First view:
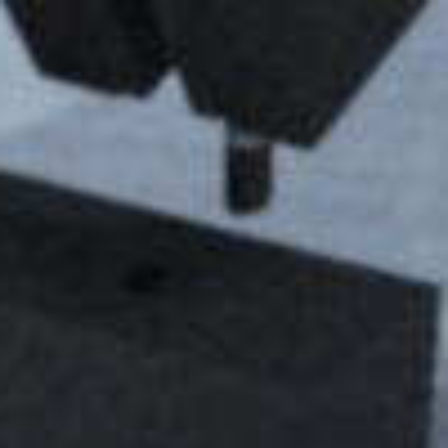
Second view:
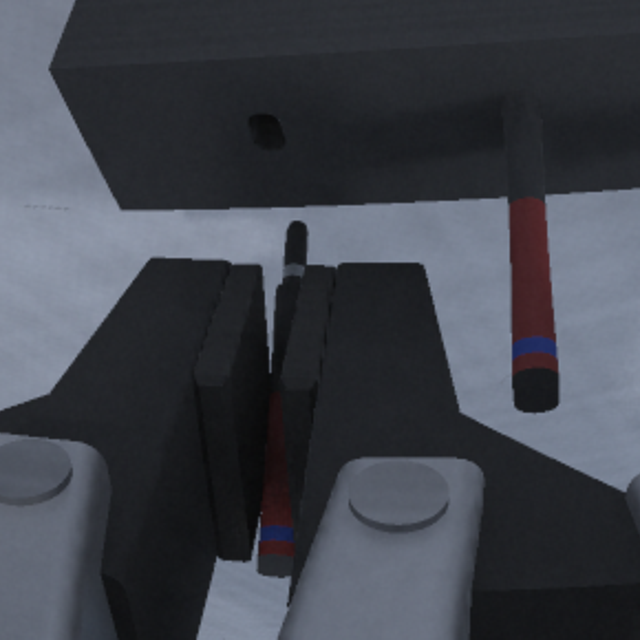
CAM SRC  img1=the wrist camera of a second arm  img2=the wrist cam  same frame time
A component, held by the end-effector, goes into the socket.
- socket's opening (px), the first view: (142, 277)
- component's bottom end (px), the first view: (247, 210)
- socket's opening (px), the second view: (267, 132)
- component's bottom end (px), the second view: (297, 229)
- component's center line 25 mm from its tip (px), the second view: (279, 523)
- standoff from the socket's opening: 0.2 mm
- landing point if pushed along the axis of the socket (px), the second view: (297, 228)
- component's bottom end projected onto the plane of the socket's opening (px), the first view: (247, 213)
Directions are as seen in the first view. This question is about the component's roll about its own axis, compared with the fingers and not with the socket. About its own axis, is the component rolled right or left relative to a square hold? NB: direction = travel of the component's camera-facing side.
left
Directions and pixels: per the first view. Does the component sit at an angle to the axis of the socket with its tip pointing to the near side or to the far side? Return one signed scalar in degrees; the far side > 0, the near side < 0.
-2
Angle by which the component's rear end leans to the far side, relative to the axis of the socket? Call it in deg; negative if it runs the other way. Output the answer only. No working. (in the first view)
+2
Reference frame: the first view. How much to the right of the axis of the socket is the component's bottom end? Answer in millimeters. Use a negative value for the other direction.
+6.0
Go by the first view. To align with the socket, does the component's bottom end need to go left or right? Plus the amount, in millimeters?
left, 6.0 mm
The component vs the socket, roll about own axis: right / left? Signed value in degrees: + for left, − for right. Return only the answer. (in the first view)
+15
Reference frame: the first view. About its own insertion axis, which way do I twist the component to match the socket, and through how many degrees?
Counterclockwise, through 15 degrees.
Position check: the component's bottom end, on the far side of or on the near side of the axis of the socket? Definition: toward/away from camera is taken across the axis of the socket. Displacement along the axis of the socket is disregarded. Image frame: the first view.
far side
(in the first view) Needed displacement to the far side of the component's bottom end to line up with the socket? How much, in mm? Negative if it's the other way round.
-10.3
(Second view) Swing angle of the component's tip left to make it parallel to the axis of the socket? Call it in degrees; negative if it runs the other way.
-2
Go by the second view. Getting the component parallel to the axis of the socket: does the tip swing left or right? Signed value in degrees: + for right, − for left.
+2
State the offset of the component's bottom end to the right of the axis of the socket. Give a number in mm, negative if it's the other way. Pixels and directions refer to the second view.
+3.4
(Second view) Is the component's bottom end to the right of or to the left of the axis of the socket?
right
